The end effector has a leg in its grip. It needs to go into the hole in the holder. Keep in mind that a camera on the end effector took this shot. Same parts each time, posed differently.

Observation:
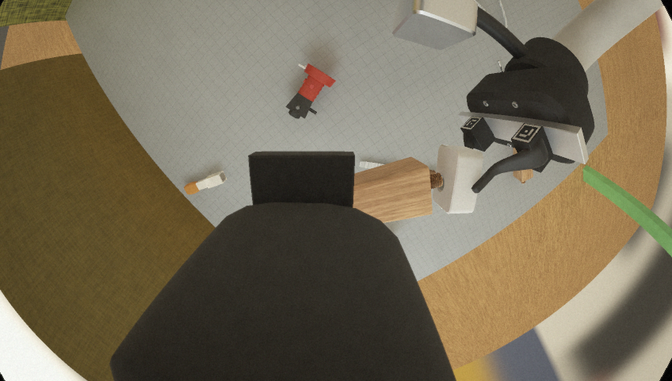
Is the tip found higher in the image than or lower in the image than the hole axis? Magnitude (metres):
Higher, 0.0025 m
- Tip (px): [440, 179]
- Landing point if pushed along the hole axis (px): [443, 179]
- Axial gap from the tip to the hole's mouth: 0.0024 m

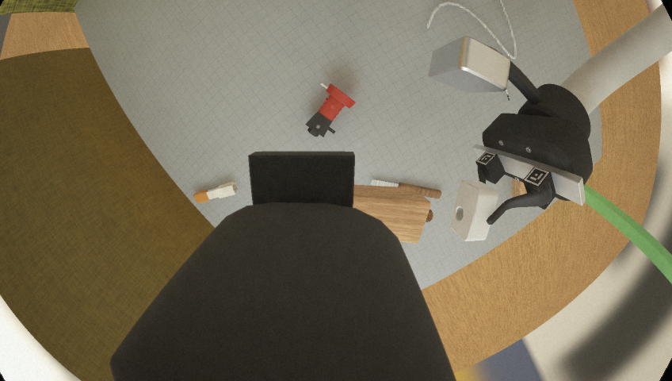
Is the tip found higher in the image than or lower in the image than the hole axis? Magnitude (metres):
Lower, 0.0017 m
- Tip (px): [429, 215]
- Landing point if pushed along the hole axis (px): [458, 215]
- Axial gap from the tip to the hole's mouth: 0.0274 m

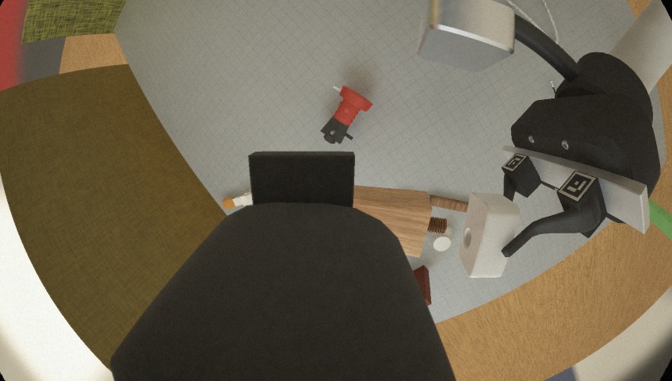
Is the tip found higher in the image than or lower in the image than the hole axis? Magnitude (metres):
Higher, 0.0065 m
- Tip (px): [445, 226]
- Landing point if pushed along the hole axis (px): [461, 227]
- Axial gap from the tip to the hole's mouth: 0.0113 m

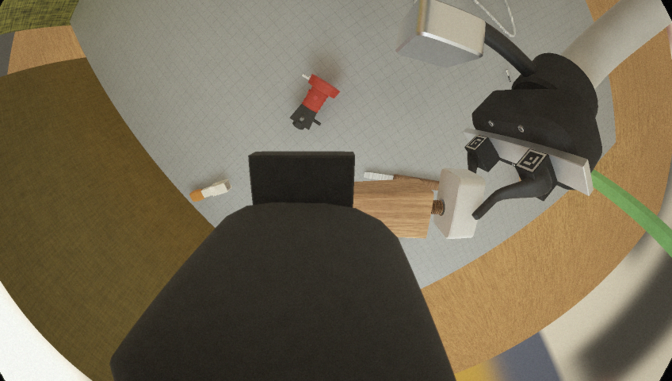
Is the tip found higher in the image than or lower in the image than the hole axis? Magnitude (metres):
0.0000 m
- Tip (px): [440, 207]
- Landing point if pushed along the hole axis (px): [441, 207]
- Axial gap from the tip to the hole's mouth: 0.0004 m

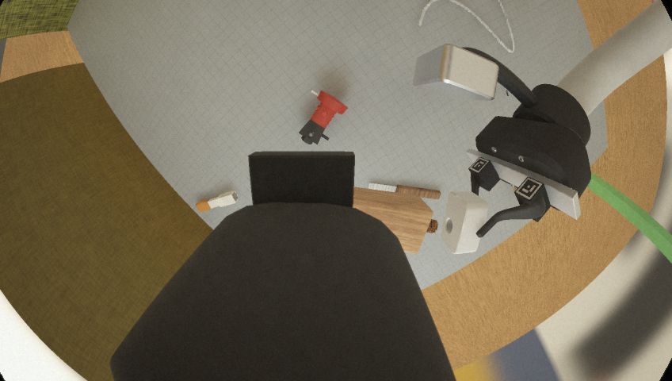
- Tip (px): [434, 226]
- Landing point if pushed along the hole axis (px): [456, 225]
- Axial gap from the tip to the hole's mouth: 0.0184 m

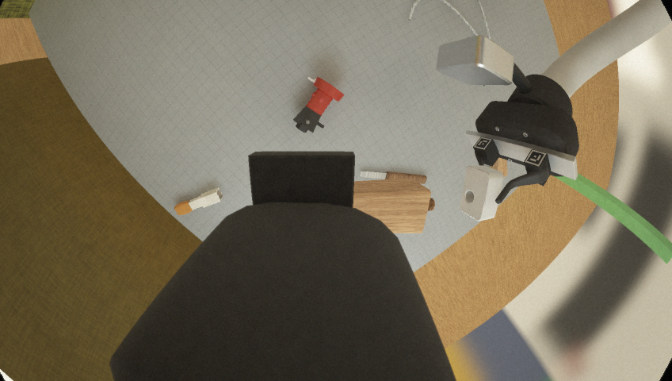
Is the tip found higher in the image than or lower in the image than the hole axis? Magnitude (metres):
Lower, 0.0024 m
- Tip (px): [431, 204]
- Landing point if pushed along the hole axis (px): [472, 199]
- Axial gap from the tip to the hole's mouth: 0.0458 m

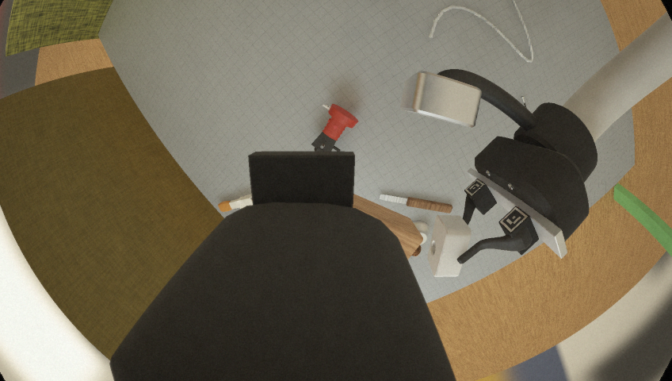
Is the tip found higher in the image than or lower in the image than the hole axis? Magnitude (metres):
Lower, 0.0023 m
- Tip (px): [417, 250]
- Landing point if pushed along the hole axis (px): [435, 250]
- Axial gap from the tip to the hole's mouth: 0.0146 m

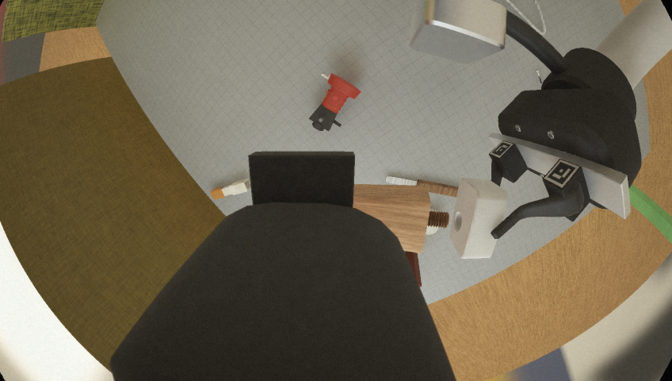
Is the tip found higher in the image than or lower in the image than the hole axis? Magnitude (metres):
Higher, 0.0006 m
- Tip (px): [447, 220]
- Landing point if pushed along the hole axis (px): [458, 220]
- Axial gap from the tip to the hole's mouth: 0.0077 m
